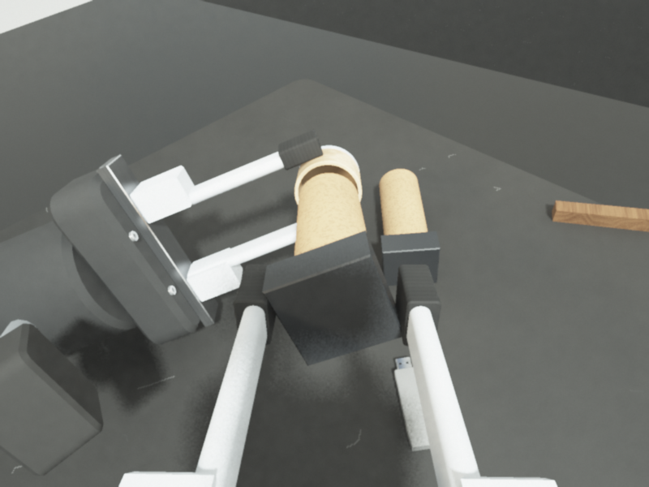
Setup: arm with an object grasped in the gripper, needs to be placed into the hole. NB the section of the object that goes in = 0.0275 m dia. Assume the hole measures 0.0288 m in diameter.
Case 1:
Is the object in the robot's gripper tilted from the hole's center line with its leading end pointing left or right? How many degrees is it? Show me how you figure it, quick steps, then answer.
Leading end at [328, 199]
50 mm back along its center line: [332, 259]
If it were straight, that would be at [326, 258]
The difference has a component of 6.4 px right
At about 2.79 px/mm, that's 6.4 / 2.79 = 2.3 mm
Its rear end leans asin(2.3 / 50) = 3° that way, so its leading end points left
So: Left, 3 deg
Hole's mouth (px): [328, 193]
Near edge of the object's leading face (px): [329, 175]
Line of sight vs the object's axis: 25 deg
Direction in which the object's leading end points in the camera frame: [-0.02, -0.52, 0.86]
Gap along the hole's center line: 6.4 mm
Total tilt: 3 deg
